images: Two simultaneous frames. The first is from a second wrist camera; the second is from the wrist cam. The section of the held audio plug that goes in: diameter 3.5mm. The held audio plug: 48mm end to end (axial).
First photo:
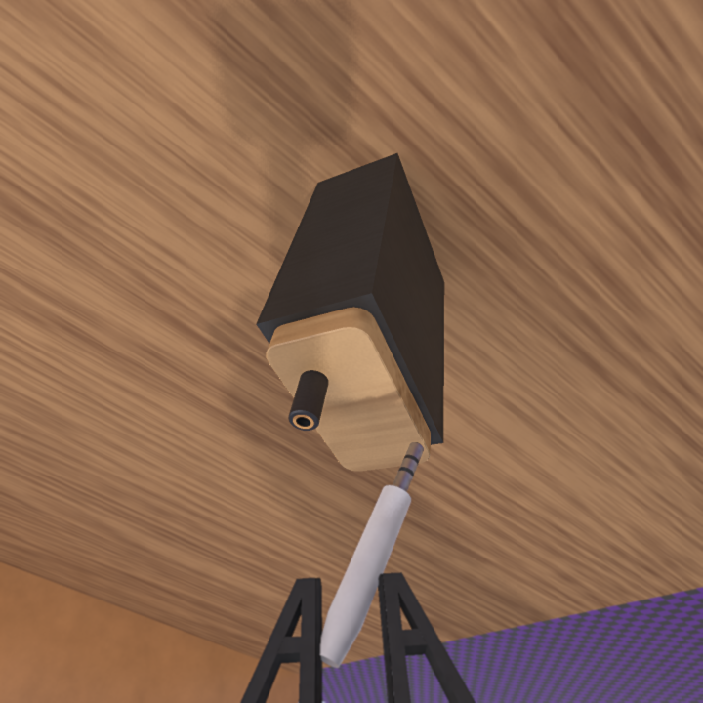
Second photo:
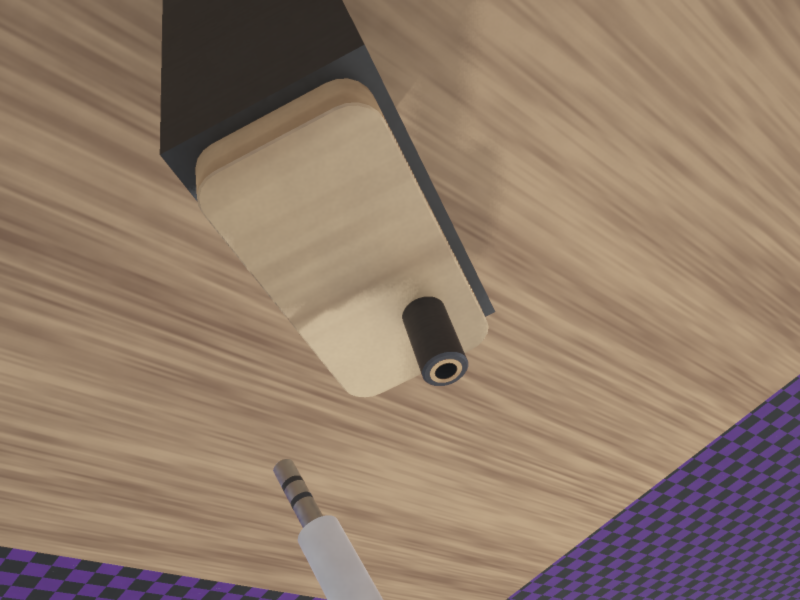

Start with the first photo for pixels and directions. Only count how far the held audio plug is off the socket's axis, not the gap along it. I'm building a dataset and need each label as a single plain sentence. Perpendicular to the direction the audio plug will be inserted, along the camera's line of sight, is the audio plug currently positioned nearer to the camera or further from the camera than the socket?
It is positioned nearer to the camera.
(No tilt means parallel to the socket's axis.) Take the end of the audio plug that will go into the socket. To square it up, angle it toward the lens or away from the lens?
Away from the lens
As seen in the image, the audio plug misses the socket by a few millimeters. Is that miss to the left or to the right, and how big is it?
To the right, 28.9 mm
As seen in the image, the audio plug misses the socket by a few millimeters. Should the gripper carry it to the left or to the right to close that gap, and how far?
To the left, 28.9 mm
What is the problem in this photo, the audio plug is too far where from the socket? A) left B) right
B
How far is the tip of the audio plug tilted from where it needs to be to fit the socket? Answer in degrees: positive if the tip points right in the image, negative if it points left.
+15.8°
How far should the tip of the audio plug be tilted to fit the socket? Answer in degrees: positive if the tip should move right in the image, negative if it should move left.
-15.8°
